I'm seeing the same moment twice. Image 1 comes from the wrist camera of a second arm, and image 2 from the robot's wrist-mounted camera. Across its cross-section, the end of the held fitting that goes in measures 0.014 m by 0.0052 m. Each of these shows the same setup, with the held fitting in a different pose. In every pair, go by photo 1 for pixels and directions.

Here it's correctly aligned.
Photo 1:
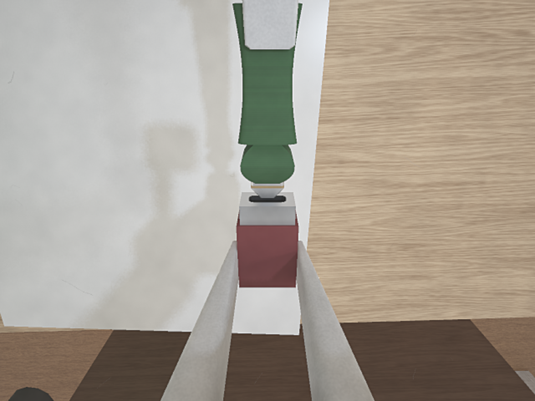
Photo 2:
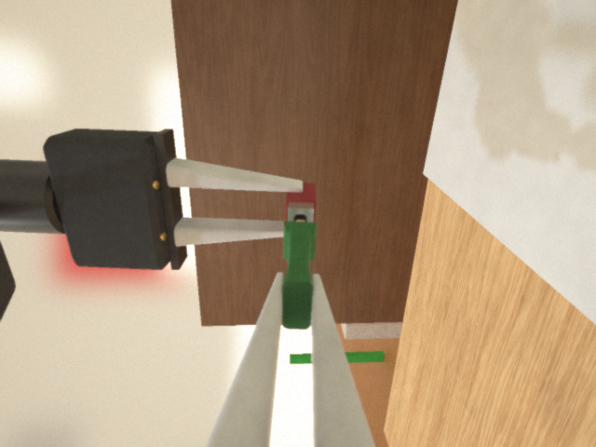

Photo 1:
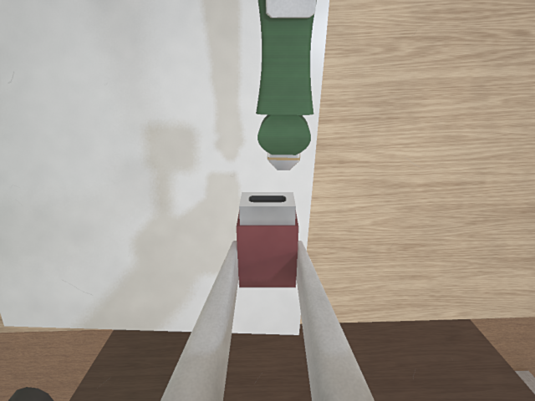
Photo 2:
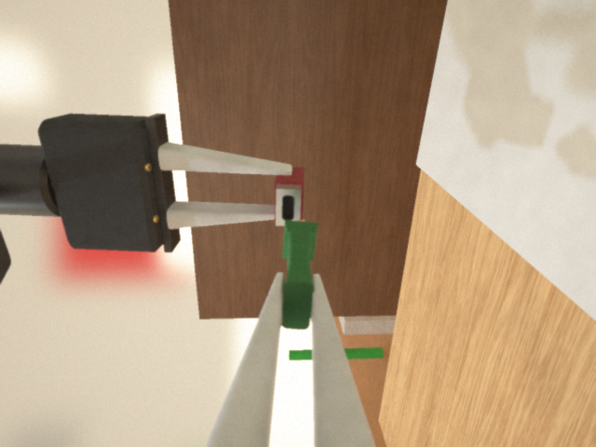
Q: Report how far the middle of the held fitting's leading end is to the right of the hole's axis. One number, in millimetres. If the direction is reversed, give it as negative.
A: 7

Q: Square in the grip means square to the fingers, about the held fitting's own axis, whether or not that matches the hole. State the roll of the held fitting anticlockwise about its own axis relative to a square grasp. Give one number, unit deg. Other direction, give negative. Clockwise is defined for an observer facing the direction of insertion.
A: -3

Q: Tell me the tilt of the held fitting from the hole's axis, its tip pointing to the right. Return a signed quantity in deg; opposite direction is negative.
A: 0

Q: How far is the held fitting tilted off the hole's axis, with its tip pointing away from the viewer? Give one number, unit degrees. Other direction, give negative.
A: 0

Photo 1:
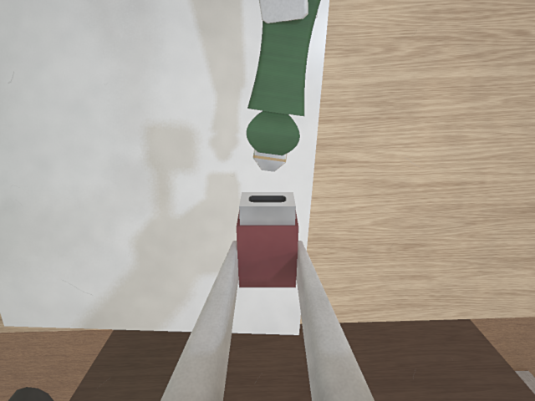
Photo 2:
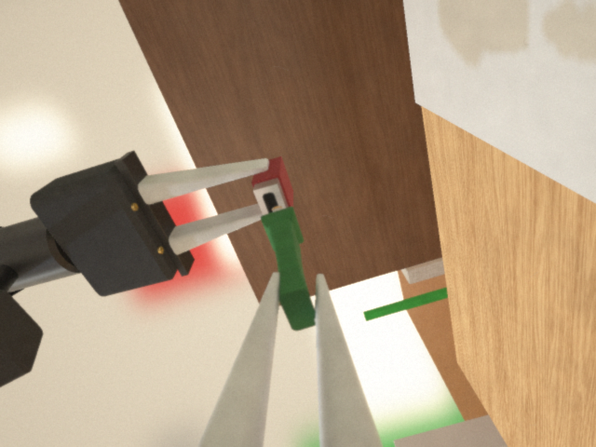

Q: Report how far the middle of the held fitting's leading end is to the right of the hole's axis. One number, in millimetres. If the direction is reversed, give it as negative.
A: 0

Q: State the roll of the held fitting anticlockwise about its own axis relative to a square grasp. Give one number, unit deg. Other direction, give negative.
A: 17

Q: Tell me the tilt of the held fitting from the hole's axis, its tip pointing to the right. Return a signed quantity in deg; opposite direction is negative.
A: -8

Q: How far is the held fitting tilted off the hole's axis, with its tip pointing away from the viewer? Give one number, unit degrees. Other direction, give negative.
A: -7

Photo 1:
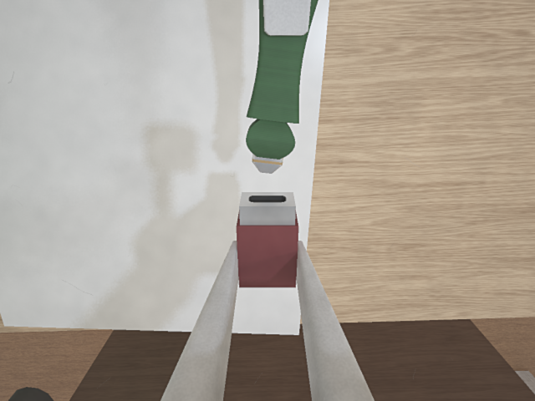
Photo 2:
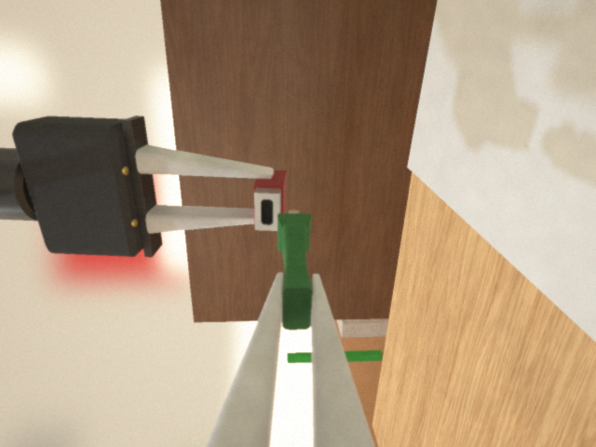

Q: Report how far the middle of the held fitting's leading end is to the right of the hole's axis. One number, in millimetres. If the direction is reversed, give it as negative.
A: -1

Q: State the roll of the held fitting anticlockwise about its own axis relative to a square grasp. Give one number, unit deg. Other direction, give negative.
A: 0

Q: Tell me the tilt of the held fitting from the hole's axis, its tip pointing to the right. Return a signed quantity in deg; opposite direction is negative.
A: -7

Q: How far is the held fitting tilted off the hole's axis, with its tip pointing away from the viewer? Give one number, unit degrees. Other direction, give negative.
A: -3

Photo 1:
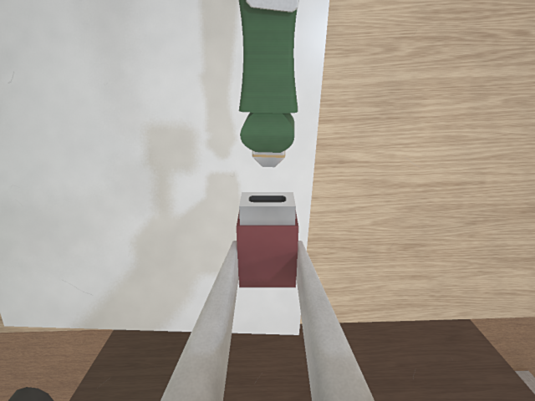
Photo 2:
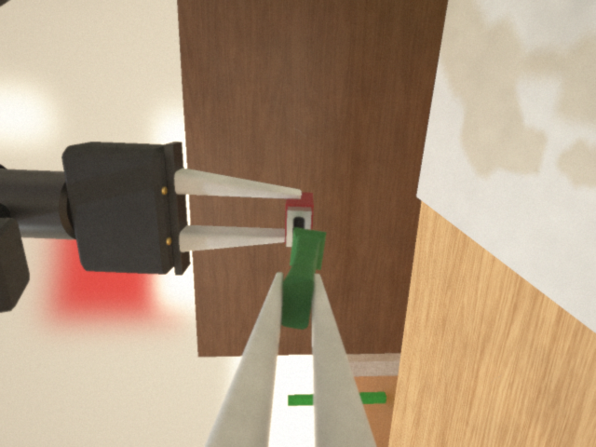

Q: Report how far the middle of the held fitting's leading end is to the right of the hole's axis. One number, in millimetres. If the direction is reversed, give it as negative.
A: 1

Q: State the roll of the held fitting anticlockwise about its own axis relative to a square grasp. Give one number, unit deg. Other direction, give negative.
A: -4

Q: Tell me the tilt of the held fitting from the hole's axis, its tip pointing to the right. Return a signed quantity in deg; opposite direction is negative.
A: 0

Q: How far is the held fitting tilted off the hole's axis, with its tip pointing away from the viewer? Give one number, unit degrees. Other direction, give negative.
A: 5
